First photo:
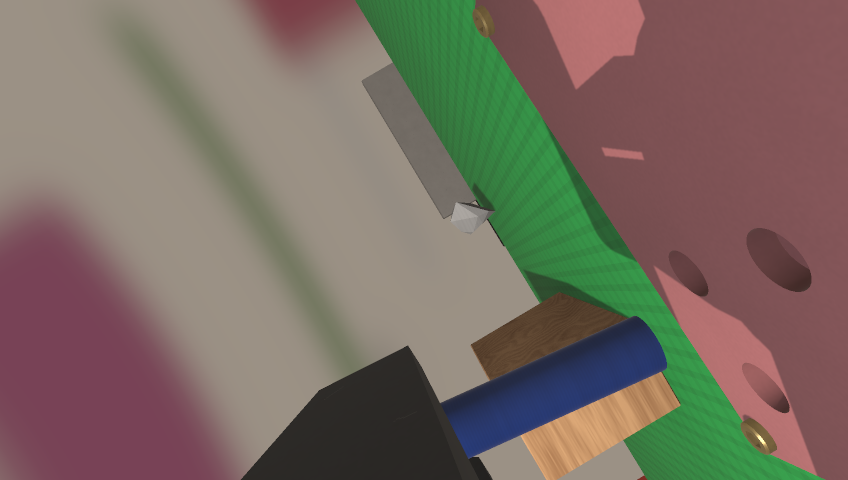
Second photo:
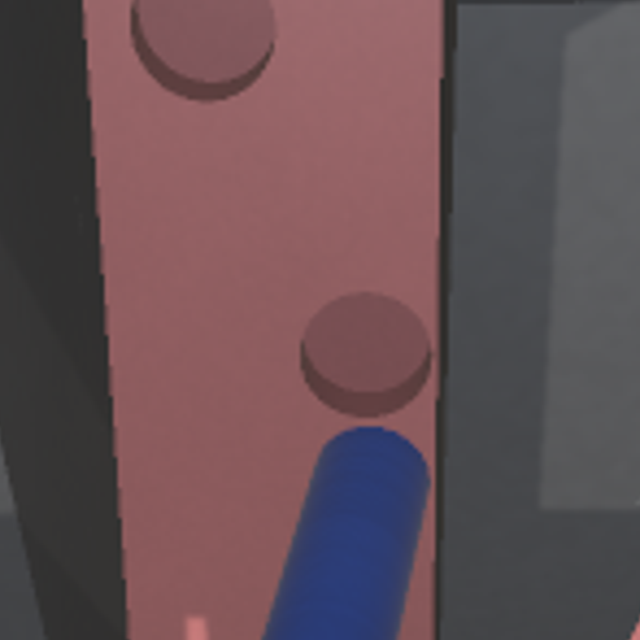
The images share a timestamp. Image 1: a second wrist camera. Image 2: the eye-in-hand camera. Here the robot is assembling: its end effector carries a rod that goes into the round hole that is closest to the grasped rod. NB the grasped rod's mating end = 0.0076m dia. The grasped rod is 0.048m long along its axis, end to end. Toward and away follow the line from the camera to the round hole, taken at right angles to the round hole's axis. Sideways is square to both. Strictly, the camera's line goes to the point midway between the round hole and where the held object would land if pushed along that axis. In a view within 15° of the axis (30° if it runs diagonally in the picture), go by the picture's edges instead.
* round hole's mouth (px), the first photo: (777, 259)
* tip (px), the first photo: (648, 342)
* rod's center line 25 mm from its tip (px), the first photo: (473, 421)
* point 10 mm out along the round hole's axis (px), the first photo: (711, 298)
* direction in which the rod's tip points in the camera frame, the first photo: [0.91, -0.41, 0.01]
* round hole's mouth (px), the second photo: (365, 356)
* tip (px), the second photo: (371, 479)
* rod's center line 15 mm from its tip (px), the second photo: (340, 600)
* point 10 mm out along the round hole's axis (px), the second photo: (362, 414)
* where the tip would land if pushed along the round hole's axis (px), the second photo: (376, 356)
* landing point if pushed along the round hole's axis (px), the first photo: (778, 264)
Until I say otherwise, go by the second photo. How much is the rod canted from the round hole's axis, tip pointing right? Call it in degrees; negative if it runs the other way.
6
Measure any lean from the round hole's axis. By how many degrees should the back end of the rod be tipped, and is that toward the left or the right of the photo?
6°, toward the right.
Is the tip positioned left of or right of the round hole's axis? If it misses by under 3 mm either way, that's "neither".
neither
